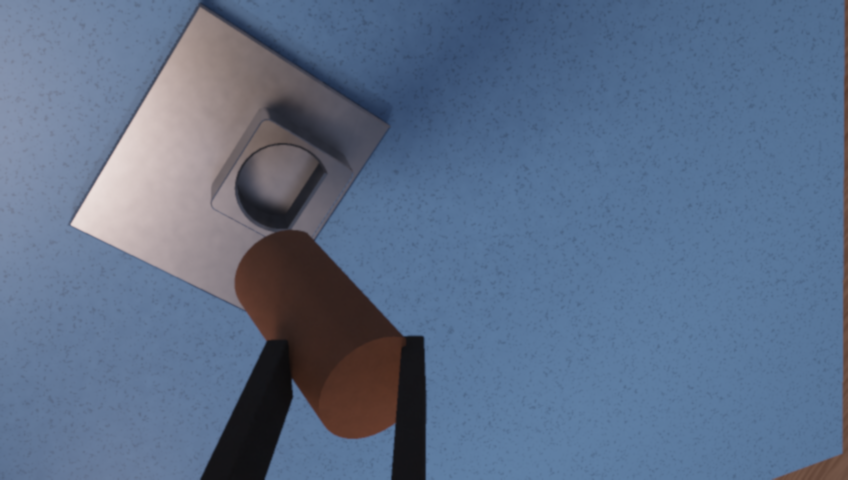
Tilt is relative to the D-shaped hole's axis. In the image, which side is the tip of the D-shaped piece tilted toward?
Left

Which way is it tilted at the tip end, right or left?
left

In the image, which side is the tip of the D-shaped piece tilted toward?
Left

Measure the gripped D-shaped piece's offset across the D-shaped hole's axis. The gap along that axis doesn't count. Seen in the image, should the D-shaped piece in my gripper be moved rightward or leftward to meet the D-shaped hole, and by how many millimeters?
Rightward, 4.8 mm

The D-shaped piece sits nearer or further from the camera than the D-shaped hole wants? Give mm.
Further, 3.6 mm.

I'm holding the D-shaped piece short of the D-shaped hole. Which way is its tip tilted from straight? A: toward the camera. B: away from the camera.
A

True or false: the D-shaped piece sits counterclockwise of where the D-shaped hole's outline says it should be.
True.

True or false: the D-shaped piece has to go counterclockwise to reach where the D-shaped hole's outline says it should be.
False.

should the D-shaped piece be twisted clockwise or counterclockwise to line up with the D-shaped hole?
clockwise
